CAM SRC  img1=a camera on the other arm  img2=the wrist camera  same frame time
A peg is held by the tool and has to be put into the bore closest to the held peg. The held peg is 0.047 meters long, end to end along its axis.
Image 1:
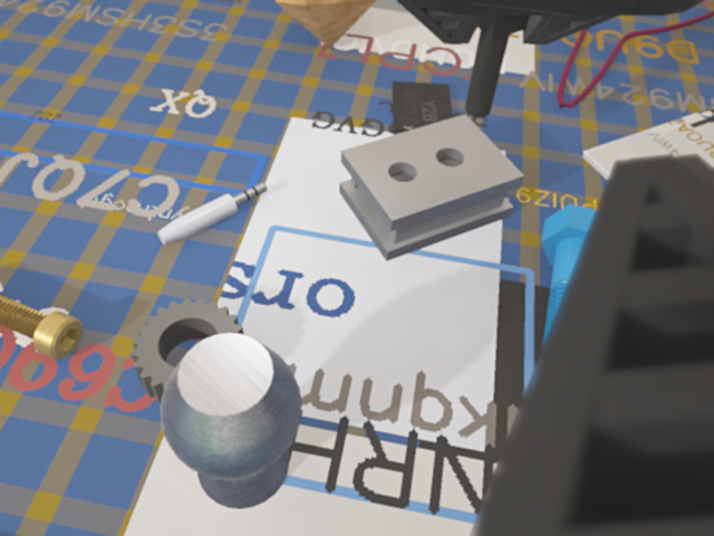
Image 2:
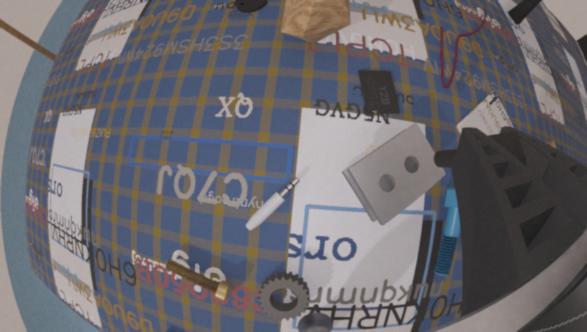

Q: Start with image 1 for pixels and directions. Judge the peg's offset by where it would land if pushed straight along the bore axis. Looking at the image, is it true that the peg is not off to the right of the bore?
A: No
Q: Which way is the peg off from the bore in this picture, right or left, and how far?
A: Right, 5.2 mm
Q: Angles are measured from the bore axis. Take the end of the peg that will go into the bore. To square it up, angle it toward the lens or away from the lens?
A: Toward the lens
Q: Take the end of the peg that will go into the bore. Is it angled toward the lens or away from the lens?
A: Away from the lens
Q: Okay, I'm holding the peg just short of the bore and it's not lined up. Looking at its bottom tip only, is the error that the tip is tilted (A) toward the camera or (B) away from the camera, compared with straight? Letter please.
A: B
